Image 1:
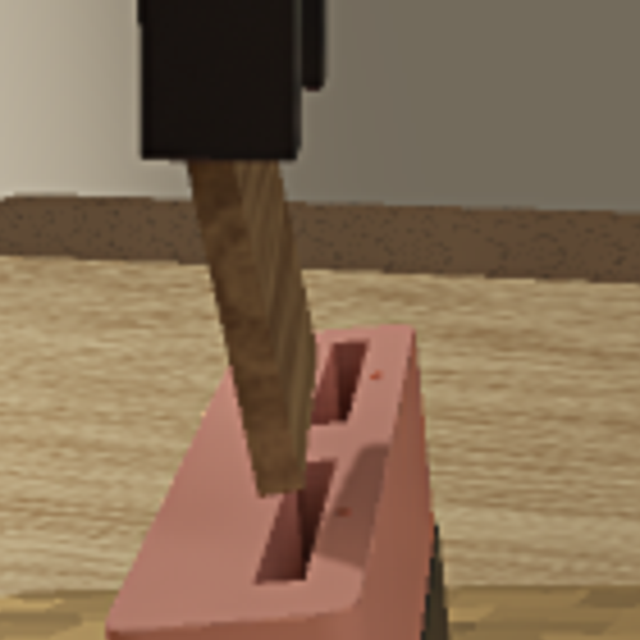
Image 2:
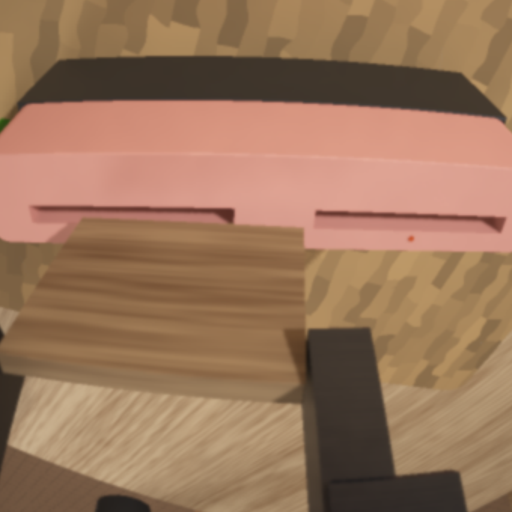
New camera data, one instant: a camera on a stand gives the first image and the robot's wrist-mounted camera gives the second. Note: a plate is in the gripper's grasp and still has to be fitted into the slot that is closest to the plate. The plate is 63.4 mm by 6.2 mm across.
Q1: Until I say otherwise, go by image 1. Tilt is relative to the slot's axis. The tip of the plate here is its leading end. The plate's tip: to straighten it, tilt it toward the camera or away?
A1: Toward, by 5°.
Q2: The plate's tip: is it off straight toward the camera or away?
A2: Away, by 5°.
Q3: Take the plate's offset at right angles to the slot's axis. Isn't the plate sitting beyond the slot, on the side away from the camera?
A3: Yes
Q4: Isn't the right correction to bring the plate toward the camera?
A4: Yes
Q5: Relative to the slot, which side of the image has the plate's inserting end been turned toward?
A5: Right
